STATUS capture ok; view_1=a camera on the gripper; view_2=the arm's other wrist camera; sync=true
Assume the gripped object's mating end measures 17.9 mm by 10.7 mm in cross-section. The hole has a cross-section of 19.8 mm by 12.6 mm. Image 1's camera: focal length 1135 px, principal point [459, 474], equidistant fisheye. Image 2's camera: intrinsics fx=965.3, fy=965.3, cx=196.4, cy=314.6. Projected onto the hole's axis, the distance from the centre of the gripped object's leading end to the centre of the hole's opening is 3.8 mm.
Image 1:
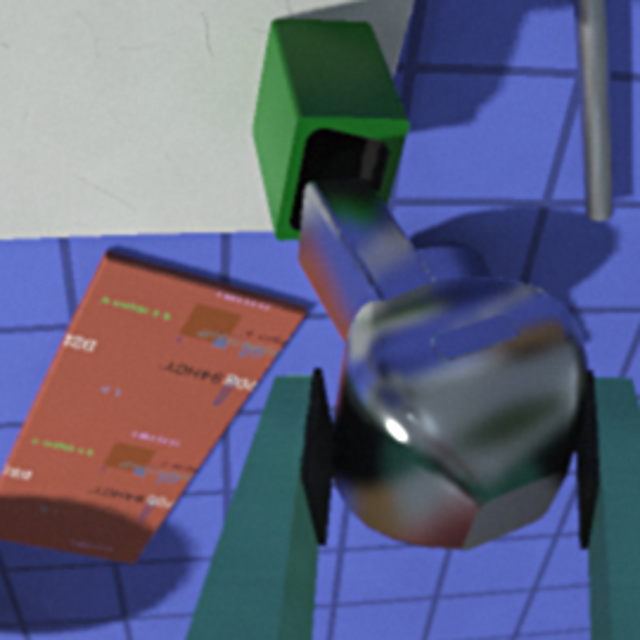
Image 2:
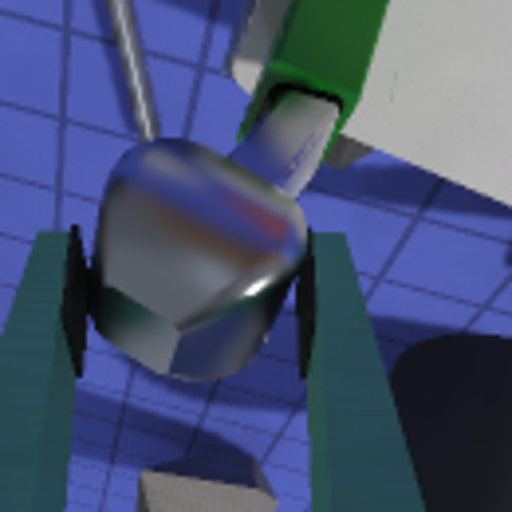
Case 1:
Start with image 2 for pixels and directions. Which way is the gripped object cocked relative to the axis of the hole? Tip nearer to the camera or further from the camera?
Further

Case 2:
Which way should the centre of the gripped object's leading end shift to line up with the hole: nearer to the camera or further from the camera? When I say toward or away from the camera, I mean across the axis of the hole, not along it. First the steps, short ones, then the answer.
Image 2: tip at [301, 128], hole at [294, 120]
Image 1: tip at [332, 214], hole at [340, 181]
Let g be the gap along the axis, d the offset away from image 2's camera, and s the offset to the right in image 2
s ≈ 1.7 mm
In image 2 it looks 0.8 mm out along the axis: 0.74 g + 0.67 d = 0.8
In image 1 it looks 4.3 mm out along the axis: 0.67 g - 0.72 d - 0.2 s = 4.3
Solving: g = 3.8 mm, d = -3.0 mm
So: Further

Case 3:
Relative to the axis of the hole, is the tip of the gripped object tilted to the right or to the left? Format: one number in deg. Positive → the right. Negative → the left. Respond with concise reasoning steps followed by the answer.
Tip at [301, 128]
50 mm back along its center line: [149, 314]
If it were straight, that would be at [221, 367]
The difference has a component of 85.1 px to the left
At about 6.7 px/mm, that's 85.1 / 6.7 = 12.7 mm
Its rear end leans asin(12.7 / 50) = 15° that way, so its tip points to the right
So: 15

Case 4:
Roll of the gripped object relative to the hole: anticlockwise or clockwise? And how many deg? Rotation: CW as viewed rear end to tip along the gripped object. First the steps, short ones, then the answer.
Across its tip, its midline runs from [277, 114] to [326, 142]
Matched to the hole, that would run from [278, 112] to [325, 144]
So it's rolled about 6° anticlockwise
So: 6° anticlockwise

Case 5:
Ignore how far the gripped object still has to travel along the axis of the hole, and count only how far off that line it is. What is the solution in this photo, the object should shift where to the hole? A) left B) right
A

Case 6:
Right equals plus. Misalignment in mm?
1.7 mm

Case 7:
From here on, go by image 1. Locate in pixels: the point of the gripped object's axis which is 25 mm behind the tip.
[410, 340]

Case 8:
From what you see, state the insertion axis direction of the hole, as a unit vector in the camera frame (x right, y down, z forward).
[-0.26, -0.81, 0.53]

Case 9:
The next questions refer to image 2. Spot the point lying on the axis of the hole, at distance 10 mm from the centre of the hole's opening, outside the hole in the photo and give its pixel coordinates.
[280, 161]

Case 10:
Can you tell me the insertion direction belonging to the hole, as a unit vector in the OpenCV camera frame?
[0.29, -0.82, 0.50]

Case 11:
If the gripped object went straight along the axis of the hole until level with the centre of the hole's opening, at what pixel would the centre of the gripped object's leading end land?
[306, 112]

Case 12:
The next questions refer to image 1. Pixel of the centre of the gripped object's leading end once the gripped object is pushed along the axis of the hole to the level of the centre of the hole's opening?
[327, 197]
